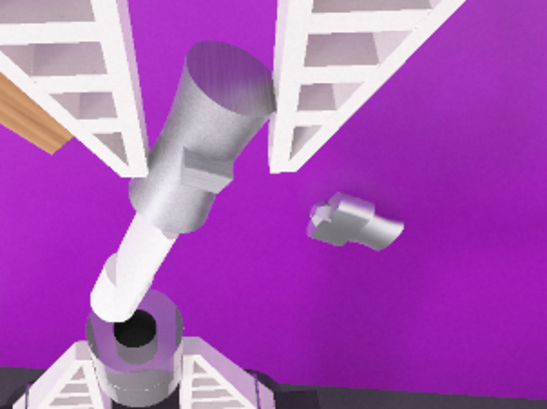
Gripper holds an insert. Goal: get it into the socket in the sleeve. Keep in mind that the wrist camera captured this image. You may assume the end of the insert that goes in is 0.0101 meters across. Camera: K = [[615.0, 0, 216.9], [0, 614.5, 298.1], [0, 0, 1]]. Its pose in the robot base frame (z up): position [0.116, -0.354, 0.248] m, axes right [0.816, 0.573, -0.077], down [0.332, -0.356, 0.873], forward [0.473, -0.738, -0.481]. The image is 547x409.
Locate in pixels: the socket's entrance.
(134, 328)
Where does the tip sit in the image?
(112, 303)
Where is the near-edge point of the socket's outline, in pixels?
(138, 347)
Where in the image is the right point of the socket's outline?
(156, 324)
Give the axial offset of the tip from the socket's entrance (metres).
0.0123 m
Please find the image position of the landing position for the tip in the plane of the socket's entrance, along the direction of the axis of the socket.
(116, 328)
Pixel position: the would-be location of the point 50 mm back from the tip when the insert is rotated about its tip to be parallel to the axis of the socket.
(83, 141)
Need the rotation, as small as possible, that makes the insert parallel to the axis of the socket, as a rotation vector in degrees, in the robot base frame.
[4, 3, 20]
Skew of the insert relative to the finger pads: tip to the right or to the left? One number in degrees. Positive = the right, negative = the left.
-25
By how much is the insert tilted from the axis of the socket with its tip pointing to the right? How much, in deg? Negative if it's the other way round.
-20
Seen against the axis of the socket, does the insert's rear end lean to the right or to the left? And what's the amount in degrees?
Right, 20 deg
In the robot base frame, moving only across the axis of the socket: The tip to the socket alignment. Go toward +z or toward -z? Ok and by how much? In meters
-z, 0.0005 m
